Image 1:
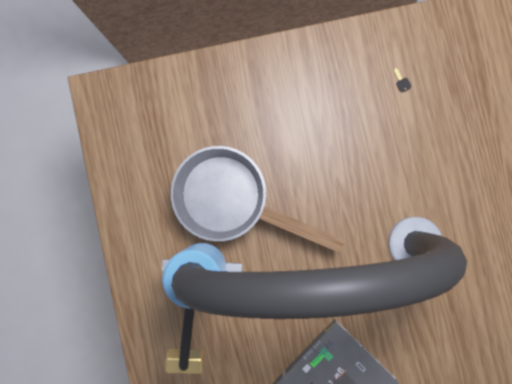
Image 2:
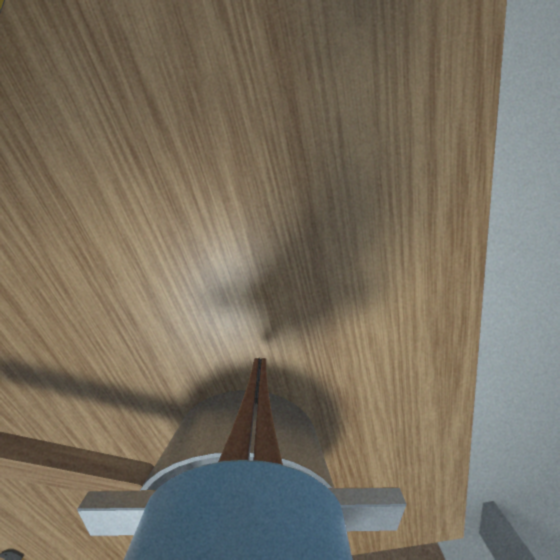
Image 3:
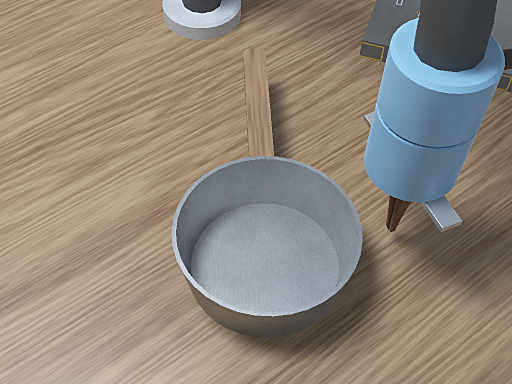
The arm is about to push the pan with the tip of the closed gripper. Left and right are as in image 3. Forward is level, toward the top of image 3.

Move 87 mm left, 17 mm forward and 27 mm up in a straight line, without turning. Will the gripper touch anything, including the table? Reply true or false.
true
